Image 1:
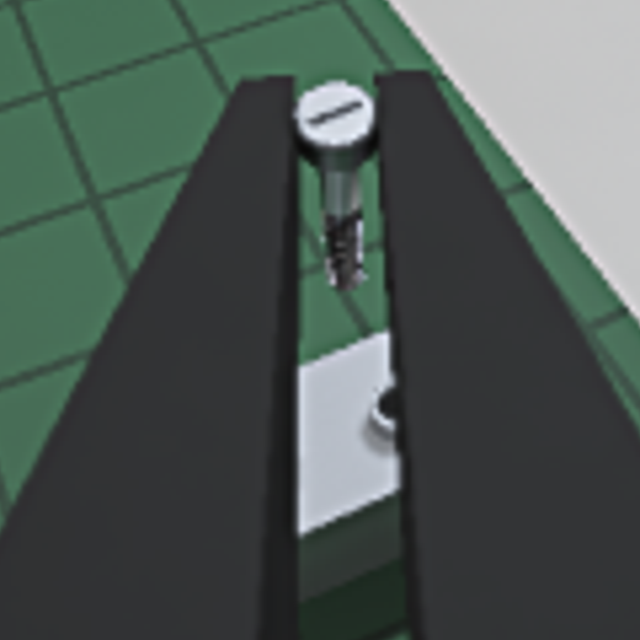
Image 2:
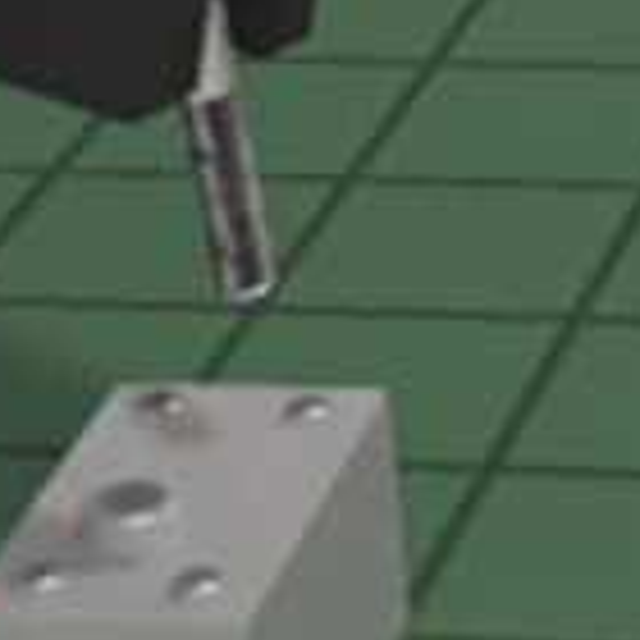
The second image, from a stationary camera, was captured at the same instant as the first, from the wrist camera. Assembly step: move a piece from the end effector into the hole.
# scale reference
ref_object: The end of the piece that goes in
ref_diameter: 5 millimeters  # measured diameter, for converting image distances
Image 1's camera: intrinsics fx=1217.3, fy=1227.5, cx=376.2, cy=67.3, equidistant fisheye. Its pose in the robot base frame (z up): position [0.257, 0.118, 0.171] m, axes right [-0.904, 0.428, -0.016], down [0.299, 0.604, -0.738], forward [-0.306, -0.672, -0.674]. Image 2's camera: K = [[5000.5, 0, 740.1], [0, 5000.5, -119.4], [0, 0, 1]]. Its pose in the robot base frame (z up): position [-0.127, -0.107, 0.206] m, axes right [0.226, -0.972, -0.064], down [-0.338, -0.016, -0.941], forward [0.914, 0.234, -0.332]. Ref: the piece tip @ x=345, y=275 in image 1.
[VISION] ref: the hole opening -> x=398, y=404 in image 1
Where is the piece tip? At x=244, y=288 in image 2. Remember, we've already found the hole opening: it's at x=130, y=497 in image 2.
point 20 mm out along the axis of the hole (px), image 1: x=398, y=320
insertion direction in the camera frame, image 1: [0.02, 0.74, 0.67]
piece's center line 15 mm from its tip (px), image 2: x=212, y=113
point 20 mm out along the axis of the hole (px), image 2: x=104, y=273
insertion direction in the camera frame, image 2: [0.06, 0.94, 0.33]
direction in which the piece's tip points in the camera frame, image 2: [0.15, 0.95, 0.27]
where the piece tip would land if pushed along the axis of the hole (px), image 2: x=266, y=489
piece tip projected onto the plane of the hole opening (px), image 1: x=350, y=352

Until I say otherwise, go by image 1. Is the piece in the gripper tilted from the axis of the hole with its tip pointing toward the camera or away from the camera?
away

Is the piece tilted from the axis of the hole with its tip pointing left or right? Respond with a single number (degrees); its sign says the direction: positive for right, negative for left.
0

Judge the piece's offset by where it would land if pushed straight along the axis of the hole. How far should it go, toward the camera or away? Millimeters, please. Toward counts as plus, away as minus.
+8.9 mm

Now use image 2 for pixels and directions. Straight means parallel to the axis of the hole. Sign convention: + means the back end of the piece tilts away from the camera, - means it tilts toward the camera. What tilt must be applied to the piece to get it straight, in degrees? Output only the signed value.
-4

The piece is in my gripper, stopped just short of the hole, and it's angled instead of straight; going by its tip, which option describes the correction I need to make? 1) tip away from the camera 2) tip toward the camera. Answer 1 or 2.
1
